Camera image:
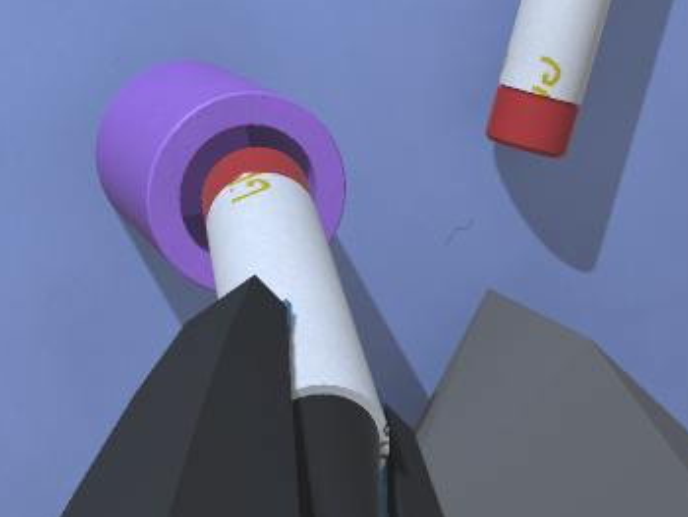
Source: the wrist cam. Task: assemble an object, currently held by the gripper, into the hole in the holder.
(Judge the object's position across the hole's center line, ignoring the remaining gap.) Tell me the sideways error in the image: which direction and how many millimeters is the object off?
Left, 3 mm
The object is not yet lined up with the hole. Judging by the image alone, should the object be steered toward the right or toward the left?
Toward the right
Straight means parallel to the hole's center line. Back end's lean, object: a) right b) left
b
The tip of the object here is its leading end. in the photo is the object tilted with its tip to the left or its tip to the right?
right
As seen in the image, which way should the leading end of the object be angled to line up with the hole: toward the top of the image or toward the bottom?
bottom
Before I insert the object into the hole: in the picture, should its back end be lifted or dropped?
Lifted
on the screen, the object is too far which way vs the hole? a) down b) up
b
